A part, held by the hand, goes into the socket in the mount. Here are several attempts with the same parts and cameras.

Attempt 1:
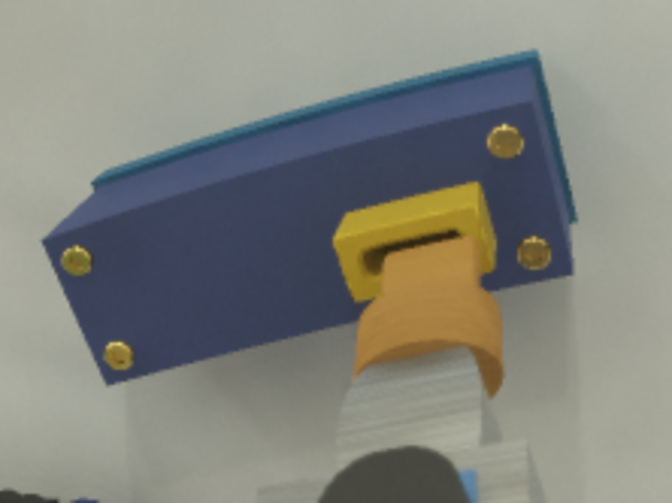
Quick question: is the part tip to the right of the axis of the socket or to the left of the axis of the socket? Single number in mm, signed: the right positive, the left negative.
3

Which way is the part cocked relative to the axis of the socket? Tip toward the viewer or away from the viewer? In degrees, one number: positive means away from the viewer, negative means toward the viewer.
-15

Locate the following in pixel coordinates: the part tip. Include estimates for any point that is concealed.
[431, 252]

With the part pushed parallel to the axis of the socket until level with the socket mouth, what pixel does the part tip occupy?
[432, 249]

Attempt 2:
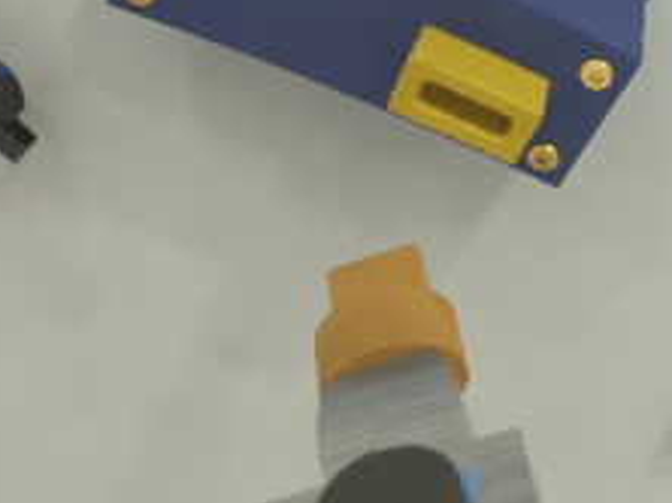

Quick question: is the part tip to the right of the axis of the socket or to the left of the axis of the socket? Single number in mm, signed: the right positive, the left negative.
-6

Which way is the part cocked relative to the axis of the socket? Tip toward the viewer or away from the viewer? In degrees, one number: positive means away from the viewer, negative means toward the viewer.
7

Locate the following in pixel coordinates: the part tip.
[374, 263]

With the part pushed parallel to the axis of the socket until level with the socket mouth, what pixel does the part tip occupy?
[404, 174]

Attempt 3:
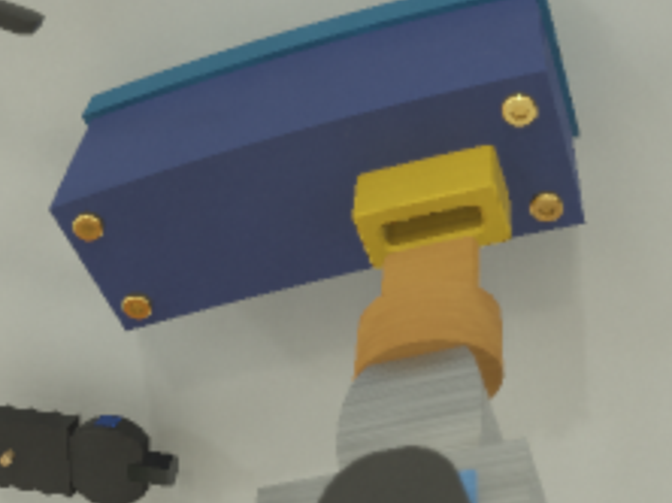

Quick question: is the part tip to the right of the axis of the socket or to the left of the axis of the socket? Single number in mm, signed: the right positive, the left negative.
0

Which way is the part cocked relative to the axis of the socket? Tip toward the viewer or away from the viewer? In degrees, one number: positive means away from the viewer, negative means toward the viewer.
0

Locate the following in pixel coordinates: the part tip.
[431, 252]

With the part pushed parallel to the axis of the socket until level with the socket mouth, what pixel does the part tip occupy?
[432, 228]

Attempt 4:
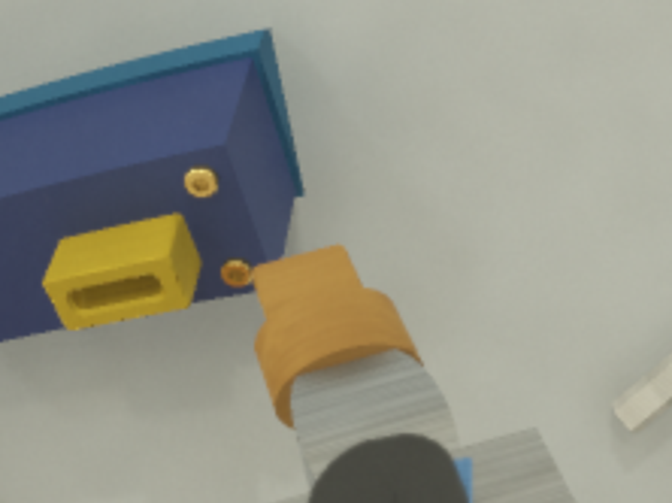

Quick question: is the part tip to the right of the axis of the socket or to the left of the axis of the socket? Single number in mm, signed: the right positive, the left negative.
27

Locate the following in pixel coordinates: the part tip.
[298, 262]

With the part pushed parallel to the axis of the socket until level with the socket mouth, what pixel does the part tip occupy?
[302, 239]

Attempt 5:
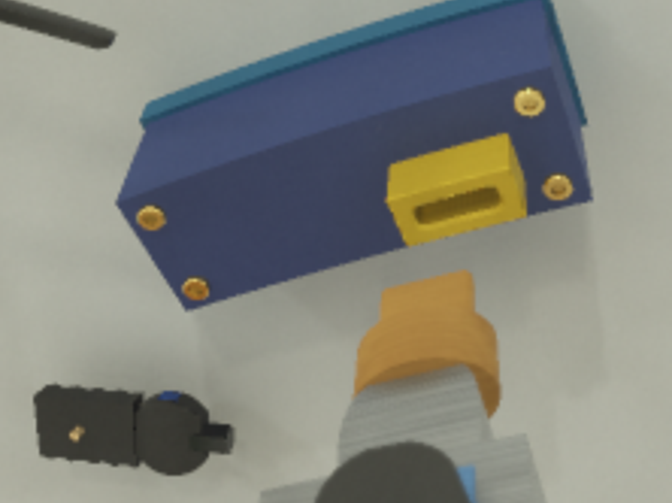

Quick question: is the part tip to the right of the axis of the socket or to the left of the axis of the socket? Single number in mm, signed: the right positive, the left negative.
-5

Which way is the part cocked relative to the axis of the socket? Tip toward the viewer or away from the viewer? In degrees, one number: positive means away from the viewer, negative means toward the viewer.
6

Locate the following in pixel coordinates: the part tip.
[427, 286]

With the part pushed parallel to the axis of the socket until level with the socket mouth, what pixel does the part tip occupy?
[431, 185]

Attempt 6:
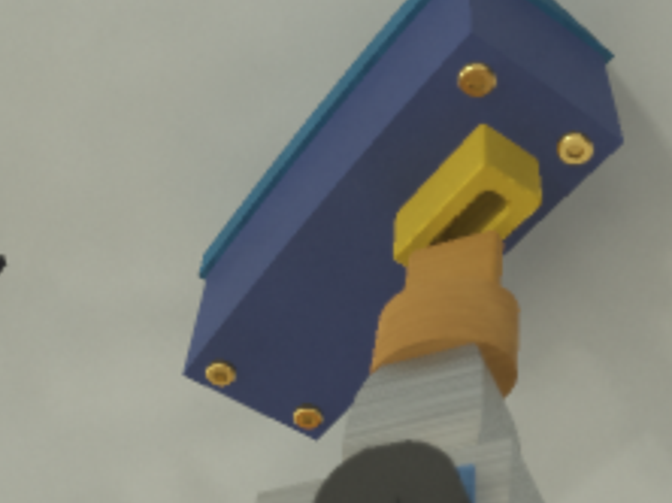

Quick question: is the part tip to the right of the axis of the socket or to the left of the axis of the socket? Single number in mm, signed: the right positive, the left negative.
-2

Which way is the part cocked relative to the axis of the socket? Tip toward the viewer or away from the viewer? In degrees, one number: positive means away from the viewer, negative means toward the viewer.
-1

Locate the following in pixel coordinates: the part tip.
[456, 247]

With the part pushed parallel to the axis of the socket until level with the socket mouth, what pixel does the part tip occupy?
[456, 239]

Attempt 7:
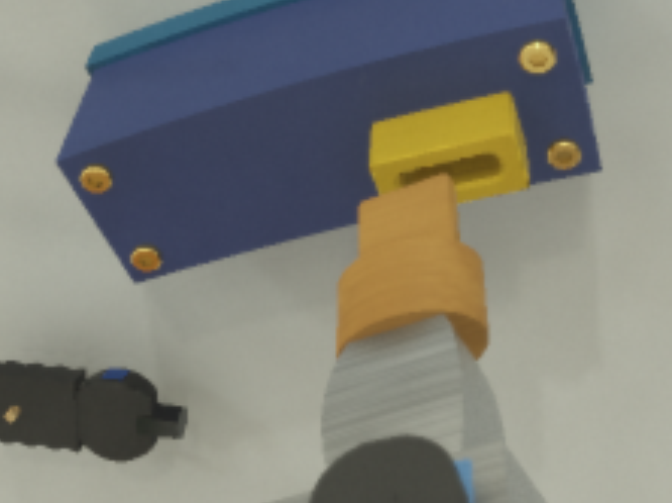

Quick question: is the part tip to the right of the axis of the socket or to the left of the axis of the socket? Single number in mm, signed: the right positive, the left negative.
-6

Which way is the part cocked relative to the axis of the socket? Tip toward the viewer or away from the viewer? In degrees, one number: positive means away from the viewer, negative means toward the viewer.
-7

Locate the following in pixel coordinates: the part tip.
[406, 194]

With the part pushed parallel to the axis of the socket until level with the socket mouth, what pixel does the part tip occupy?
[407, 154]

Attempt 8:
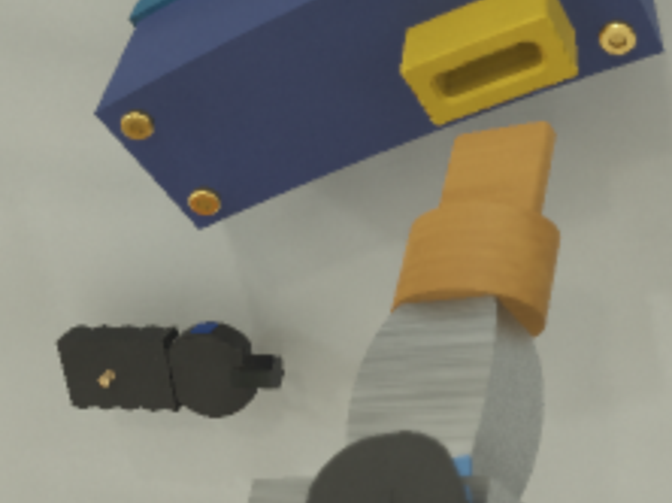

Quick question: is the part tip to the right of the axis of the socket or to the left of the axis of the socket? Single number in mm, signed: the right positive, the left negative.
2

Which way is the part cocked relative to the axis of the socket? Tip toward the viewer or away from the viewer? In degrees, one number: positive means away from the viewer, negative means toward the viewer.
-18

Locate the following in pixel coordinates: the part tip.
[505, 134]

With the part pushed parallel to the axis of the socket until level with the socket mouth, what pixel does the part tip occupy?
[506, 84]
